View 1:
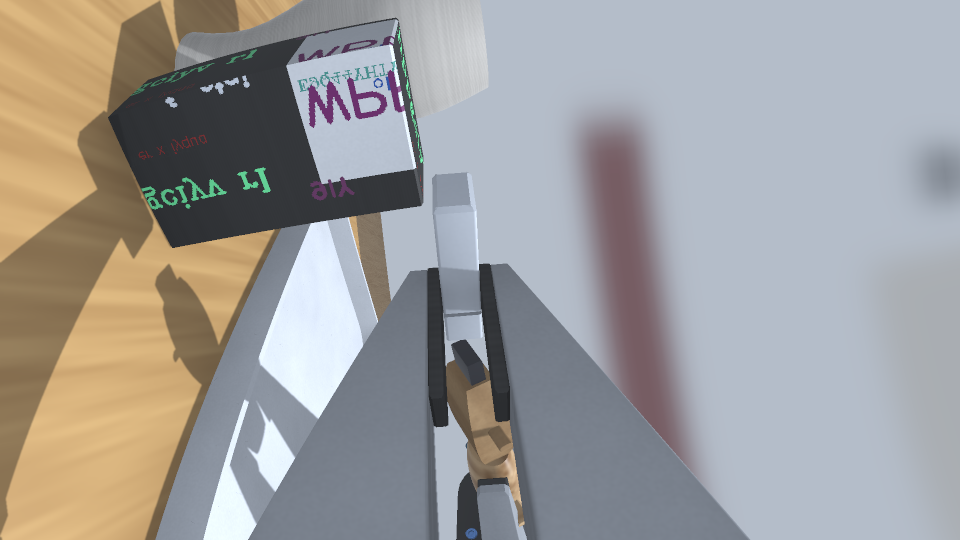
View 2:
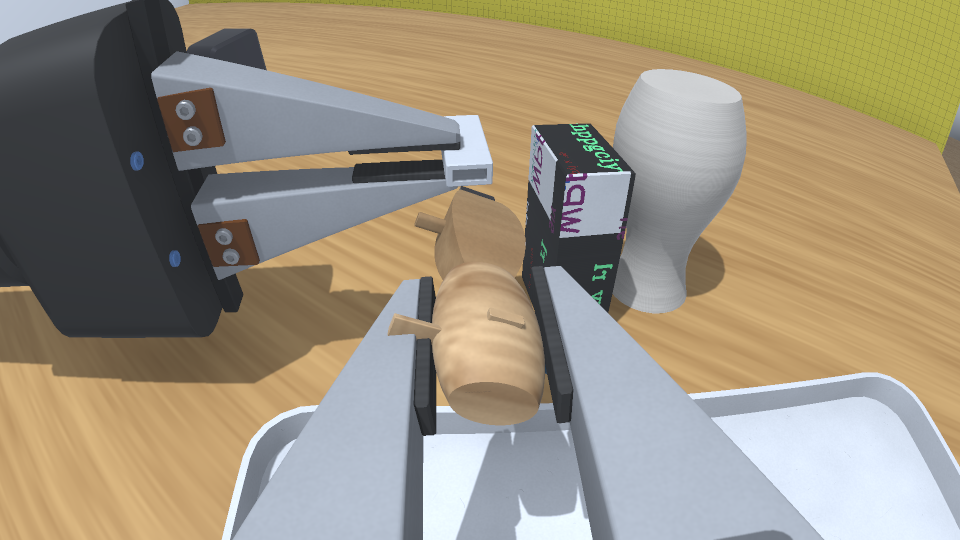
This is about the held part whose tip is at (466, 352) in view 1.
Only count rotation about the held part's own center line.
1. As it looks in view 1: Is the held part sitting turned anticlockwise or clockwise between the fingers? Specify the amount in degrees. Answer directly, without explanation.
27 deg anticlockwise
